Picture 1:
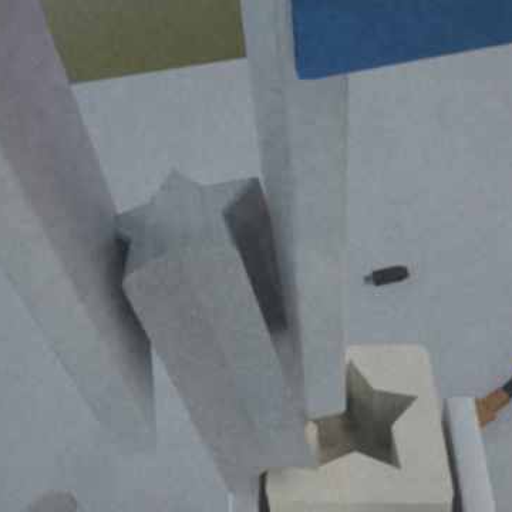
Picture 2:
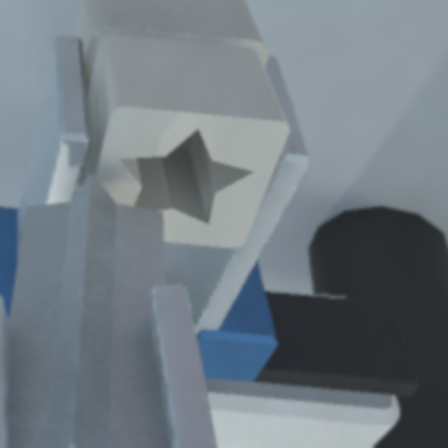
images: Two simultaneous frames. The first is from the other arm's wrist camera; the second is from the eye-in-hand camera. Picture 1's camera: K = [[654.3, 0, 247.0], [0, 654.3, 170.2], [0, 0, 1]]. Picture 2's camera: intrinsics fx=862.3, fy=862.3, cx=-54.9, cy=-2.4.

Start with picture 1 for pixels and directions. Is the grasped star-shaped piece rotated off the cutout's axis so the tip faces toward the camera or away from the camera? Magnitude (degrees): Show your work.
Tip at (266, 430)
30 mm back along its center line: (204, 285)
If it were straight, that would be at (238, 283)
The difference has a component of 3.6 px away from the camera
At about 6.07 px/mm, that's 3.6 / 6.07 = 0.6 mm
Its back end leans asin(0.6 / 30) = 1° that way, so its tip points toward the camera
Answer: Toward, 1°
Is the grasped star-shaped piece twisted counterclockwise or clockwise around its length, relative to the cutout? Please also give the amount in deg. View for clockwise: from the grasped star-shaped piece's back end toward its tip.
Counterclockwise, 12°
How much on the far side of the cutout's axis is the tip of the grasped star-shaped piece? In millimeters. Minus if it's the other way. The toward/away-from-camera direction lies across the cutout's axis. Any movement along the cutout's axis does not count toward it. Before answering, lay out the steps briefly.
Picture 1: tip at (266, 430), cutout at (353, 415)
Picture 2: tip at (94, 223), cutout at (181, 181)
Let g be the gap along the axis, d the offset away from picture 1's camera, and s the offset to the right in picture 1
s ≈ -13.0 mm
In picture 1 it looks -1.9 mm out along the axis: 0.55 g + 0.83 d + 0.09 s = -1.9
In picture 2 it looks 3.6 mm out along the axis: 0.72 g - 0.67 d + 0.19 s = 3.6
Solving: g = 4.7 mm, d = -4.0 mm
Answer: -4.0
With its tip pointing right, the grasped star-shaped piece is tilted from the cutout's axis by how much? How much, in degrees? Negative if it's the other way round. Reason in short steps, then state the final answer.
Tip at (266, 430)
30 mm back along its center line: (204, 285)
If it were straight, that would be at (238, 283)
The difference has a component of 34.0 px left
At about 8.41 px/mm, that's 34.0 / 8.41 = 4.0 mm
Its back end leans asin(4.0 / 30) = 8° that way, so its tip points right
Answer: 8
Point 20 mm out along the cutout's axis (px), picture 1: (348, 328)
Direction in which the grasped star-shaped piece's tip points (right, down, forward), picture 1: [0.26, 0.80, 0.55]
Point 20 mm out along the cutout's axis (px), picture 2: (208, 292)
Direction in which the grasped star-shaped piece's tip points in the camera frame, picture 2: [0.19, -0.53, 0.83]
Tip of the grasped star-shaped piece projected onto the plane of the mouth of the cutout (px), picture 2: (91, 199)
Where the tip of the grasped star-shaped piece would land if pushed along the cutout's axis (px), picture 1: (270, 449)
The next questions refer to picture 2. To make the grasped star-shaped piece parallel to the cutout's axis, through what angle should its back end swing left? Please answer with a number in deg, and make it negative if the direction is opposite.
-7
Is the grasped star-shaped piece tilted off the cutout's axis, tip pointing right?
Yes
